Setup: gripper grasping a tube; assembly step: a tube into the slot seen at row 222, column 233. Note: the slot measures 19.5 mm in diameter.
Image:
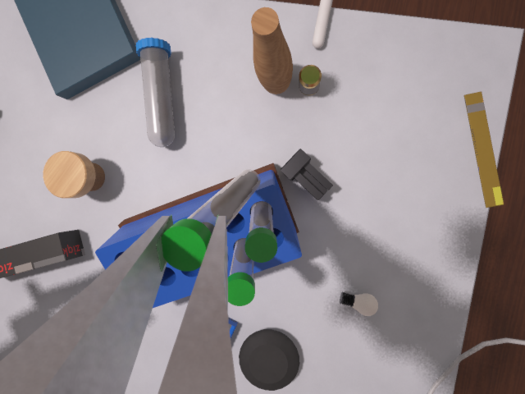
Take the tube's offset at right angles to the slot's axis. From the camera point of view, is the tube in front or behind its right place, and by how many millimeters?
In front, 41.9 mm
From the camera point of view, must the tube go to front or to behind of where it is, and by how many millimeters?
To behind, 41.9 mm
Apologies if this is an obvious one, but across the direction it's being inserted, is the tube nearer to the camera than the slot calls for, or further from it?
nearer
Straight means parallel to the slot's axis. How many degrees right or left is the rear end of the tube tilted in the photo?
11° left.
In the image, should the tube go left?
Yes
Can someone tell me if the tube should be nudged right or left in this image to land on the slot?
It should be nudged left.
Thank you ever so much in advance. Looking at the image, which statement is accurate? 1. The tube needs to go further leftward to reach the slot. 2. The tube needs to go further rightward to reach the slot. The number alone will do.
1
